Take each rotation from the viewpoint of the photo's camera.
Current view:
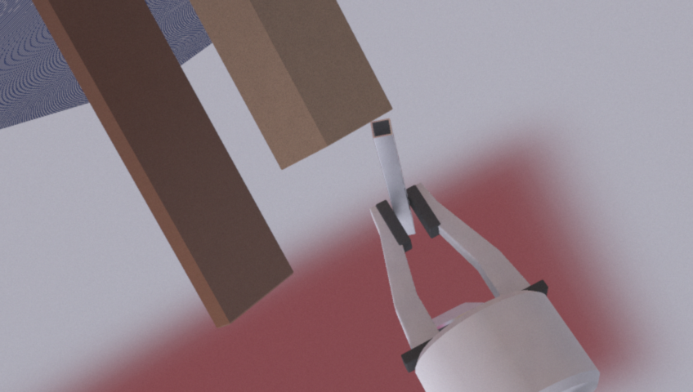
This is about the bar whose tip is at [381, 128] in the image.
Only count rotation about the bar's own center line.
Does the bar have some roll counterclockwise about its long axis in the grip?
No

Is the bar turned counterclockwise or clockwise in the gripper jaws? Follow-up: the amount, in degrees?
19.5 degrees clockwise
